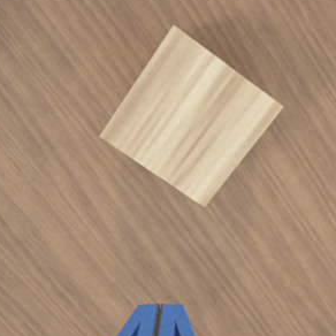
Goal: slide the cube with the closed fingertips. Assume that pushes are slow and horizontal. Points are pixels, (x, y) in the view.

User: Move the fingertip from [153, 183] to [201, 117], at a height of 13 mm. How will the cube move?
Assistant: It slides, and turns counterclockwise by about 35° (seen from above).

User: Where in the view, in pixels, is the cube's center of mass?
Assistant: [190, 111]

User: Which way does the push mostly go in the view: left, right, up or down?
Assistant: up
